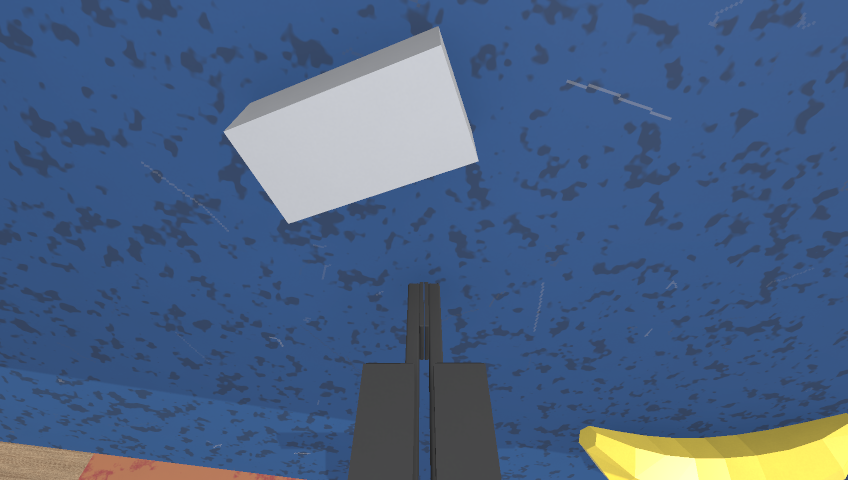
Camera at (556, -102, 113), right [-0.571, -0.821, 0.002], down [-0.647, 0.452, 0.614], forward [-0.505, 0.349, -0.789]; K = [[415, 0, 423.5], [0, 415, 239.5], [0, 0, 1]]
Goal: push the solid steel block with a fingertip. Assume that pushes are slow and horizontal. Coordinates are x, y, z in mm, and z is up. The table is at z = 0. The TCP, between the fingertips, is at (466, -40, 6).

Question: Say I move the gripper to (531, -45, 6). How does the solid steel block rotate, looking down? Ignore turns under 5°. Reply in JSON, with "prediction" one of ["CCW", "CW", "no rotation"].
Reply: {"prediction": "CW"}
